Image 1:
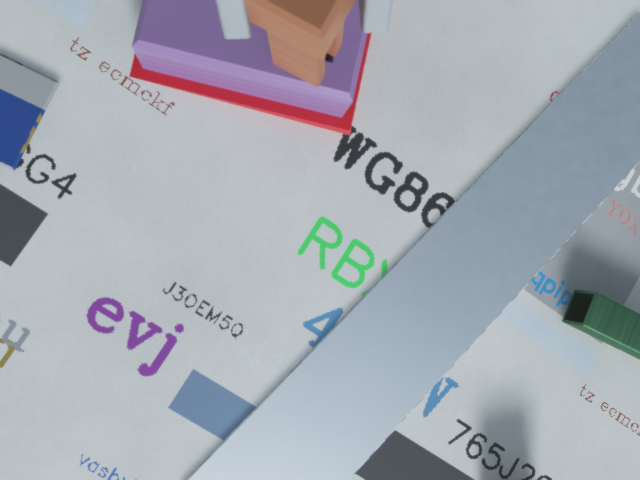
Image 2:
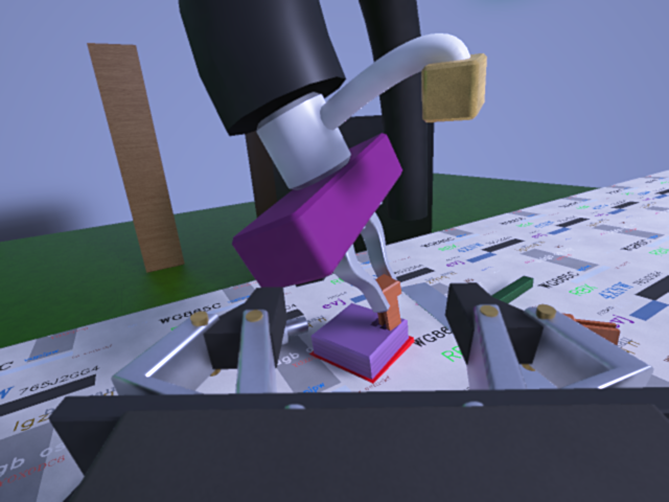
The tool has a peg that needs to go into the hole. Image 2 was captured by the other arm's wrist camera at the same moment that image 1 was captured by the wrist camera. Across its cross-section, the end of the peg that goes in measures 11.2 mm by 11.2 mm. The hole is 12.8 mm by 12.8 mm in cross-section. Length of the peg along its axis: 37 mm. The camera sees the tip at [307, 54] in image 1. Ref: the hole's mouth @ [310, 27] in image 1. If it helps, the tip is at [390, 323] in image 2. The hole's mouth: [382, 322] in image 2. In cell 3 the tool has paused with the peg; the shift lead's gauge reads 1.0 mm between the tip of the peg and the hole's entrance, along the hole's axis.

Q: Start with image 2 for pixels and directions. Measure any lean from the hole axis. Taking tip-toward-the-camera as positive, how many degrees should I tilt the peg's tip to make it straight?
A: 6 degrees
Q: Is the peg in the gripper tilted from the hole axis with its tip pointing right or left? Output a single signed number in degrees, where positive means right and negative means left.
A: 4
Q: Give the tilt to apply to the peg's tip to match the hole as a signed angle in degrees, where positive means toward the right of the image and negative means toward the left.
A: -4°
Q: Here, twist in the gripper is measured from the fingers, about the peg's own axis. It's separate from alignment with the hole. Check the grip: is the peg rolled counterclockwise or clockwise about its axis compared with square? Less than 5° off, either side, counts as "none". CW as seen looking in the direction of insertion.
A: clockwise
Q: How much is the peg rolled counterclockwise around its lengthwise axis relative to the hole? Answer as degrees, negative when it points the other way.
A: -17
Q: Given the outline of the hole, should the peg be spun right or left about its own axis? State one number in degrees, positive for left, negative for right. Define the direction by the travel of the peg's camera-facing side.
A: -17
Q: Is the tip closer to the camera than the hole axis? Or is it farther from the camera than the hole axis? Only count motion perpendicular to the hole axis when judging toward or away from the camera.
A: closer
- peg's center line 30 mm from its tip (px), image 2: [384, 290]
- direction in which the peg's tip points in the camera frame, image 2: [0.20, 0.86, 0.47]
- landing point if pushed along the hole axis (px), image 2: [390, 324]
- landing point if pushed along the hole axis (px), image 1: [307, 55]
